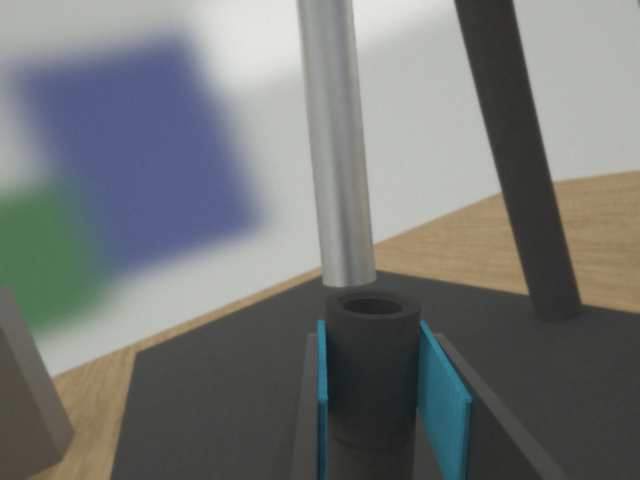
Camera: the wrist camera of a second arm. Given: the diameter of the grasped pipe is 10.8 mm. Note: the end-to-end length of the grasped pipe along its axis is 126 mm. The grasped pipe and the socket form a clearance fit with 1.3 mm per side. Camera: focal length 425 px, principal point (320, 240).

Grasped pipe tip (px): (349, 280)
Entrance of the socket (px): (372, 302)
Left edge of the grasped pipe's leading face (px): (323, 282)
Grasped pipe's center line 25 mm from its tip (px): (338, 156)
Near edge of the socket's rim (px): (373, 312)
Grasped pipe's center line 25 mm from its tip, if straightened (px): (351, 155)
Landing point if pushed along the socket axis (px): (349, 312)
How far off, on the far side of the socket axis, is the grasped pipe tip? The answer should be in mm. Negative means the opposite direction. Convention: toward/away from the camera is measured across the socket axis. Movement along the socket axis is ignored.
-7.3
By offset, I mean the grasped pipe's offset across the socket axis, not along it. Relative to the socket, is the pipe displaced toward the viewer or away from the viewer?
Toward the viewer
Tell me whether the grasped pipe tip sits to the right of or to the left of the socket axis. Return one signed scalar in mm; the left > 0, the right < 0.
4.9
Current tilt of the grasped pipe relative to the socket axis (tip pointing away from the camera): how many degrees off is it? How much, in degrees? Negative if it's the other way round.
-3
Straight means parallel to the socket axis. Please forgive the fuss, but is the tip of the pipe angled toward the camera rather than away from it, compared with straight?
Yes
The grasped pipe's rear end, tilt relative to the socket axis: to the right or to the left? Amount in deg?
6° left
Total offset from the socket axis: 8.8 mm
